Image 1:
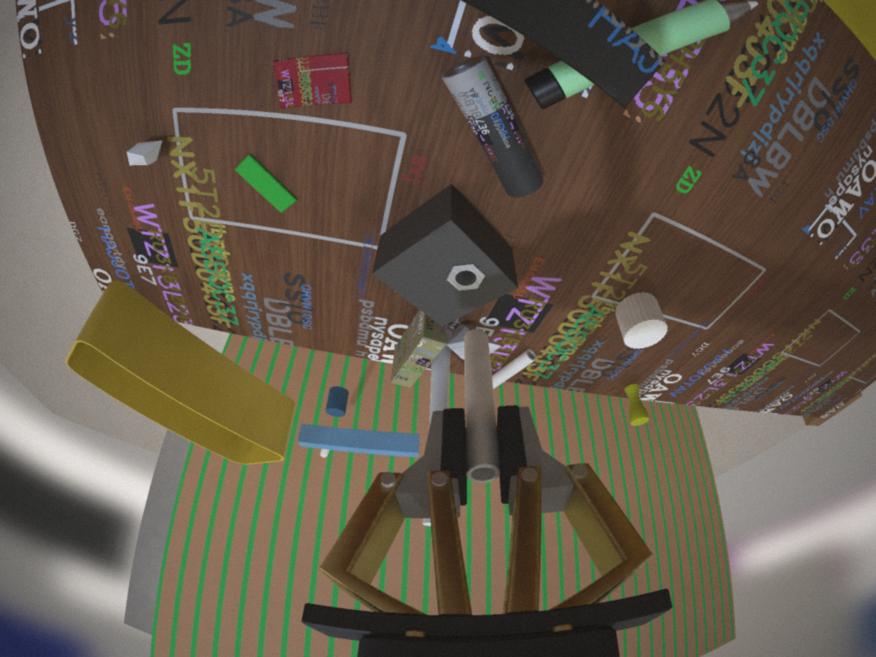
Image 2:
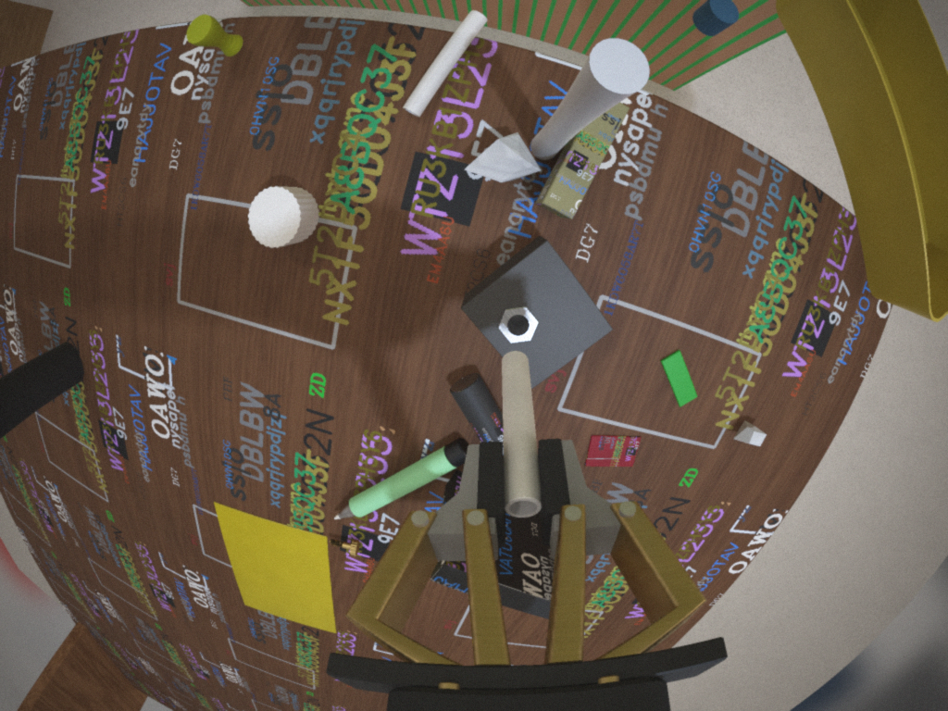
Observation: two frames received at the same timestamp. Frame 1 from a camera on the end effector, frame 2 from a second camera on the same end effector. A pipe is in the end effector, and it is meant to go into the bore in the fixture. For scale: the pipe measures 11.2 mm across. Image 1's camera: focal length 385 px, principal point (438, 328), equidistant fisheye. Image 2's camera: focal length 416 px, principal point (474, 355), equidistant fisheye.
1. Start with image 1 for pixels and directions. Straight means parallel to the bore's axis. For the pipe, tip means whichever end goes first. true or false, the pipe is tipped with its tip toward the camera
false
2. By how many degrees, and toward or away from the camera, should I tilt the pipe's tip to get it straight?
16 degrees, toward the camera.
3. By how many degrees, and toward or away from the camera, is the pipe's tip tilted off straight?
16 degrees, away from the camera.
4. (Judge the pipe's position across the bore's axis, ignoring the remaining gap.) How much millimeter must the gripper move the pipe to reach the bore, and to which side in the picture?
4.1 mm to the left
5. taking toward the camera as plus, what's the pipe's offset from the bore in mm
+3.1 mm
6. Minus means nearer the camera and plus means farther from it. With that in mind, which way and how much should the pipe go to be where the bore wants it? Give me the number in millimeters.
+3.1 mm
